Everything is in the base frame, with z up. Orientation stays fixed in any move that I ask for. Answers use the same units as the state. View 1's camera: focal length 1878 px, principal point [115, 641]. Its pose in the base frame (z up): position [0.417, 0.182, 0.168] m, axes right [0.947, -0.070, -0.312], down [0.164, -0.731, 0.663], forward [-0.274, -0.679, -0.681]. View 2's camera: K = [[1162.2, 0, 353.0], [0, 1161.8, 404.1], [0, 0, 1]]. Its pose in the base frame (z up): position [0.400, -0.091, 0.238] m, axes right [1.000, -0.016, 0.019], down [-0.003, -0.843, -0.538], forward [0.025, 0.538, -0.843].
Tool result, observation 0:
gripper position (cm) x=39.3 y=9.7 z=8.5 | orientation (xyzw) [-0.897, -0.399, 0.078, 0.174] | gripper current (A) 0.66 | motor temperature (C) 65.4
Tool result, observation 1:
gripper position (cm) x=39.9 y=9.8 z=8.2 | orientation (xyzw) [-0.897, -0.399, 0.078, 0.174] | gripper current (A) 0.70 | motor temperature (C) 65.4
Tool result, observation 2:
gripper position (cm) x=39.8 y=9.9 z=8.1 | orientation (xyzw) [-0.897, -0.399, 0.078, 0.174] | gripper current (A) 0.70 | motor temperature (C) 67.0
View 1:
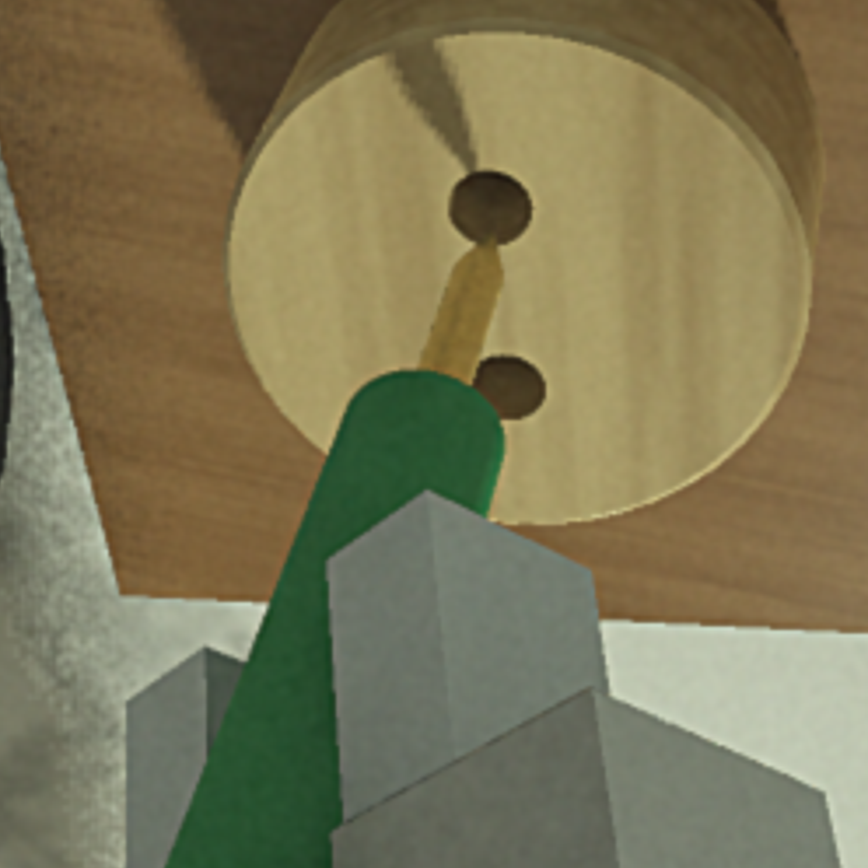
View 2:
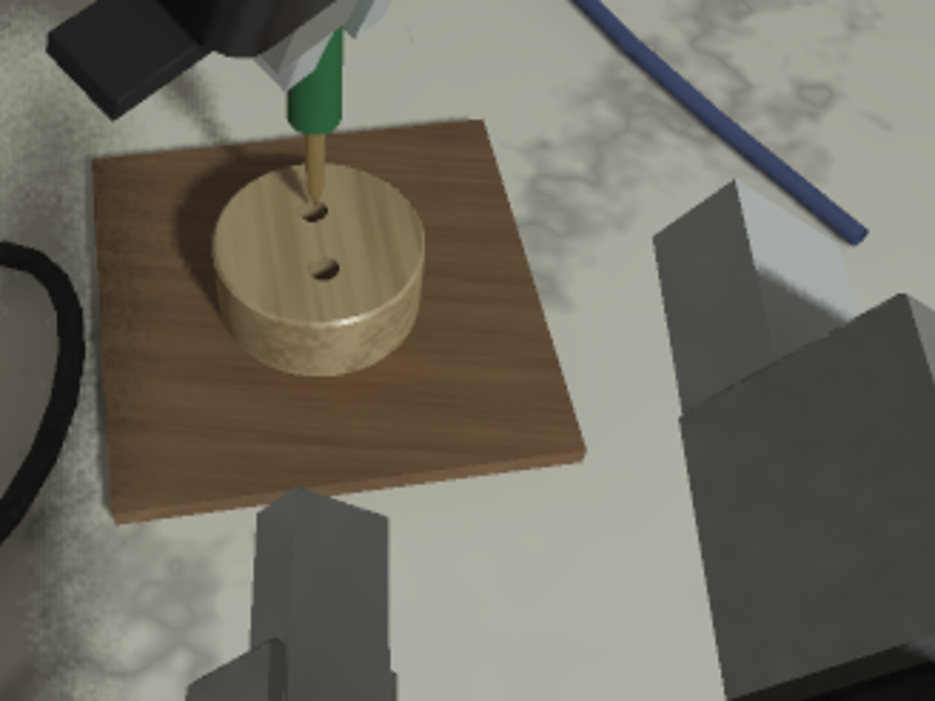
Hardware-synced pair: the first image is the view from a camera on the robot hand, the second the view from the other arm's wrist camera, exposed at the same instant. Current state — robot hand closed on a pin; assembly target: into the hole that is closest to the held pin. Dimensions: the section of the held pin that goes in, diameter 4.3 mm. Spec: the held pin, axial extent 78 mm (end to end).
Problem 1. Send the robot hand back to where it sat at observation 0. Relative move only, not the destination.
x=-0.5 y=-0.2 z=0.4
